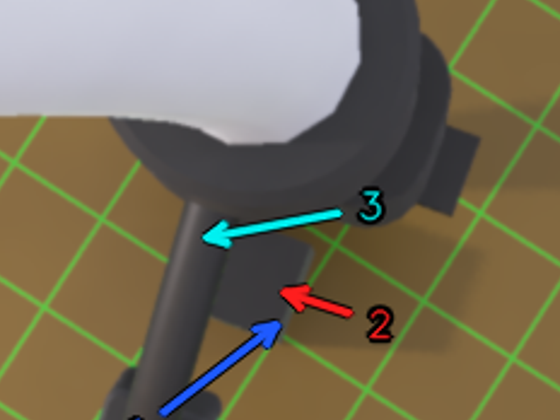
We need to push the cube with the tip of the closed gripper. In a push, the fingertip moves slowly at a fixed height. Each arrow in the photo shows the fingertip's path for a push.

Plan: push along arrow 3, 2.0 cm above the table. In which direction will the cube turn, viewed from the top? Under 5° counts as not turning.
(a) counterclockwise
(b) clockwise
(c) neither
a
